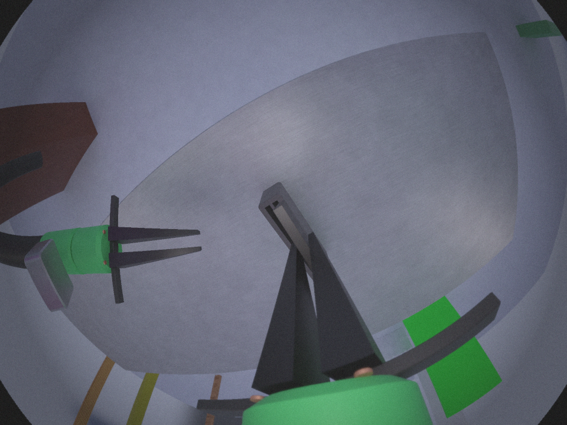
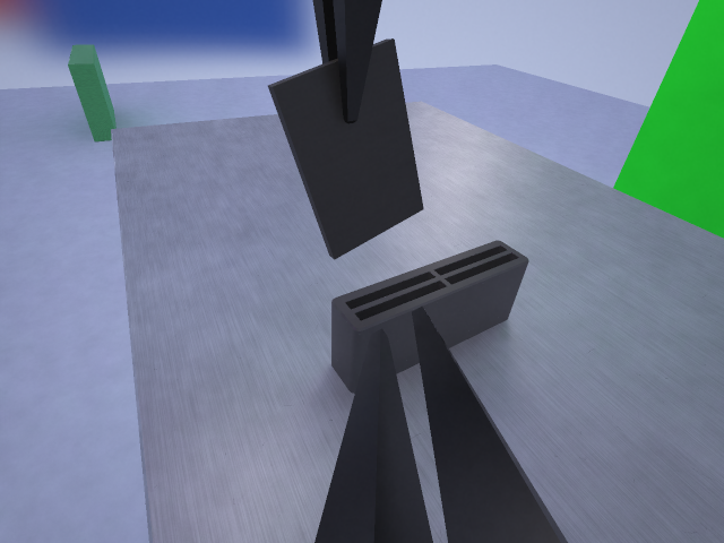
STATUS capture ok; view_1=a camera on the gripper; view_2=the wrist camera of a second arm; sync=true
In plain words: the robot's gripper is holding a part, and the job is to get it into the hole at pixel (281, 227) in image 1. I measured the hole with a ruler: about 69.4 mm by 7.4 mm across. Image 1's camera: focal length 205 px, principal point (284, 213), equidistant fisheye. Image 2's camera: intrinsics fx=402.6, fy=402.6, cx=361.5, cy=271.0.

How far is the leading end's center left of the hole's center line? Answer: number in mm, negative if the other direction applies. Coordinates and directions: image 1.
-20
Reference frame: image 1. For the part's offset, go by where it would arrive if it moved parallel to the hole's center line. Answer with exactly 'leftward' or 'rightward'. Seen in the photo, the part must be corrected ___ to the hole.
leftward
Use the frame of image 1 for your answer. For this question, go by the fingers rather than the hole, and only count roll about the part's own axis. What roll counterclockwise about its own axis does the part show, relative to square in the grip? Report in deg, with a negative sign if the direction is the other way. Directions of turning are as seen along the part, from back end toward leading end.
1
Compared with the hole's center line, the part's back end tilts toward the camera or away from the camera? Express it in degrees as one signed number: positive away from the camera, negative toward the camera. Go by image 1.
-17
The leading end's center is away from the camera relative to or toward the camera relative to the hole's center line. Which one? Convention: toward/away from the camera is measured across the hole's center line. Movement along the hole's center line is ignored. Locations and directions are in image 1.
toward
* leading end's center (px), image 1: (298, 227)
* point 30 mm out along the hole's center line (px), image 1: (281, 238)
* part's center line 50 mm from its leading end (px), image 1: (301, 236)
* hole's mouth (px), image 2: (403, 298)
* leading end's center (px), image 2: (378, 231)
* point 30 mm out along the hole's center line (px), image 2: (408, 261)
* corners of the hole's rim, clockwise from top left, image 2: (354, 313), (439, 280), (447, 286), (360, 320)
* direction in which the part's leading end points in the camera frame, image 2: [0.24, 0.77, 0.59]
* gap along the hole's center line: 39 mm
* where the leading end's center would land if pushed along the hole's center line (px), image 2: (373, 280)
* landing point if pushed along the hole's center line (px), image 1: (296, 214)
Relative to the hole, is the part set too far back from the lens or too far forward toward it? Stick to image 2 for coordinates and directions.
Too far back from the lens, 16 mm.
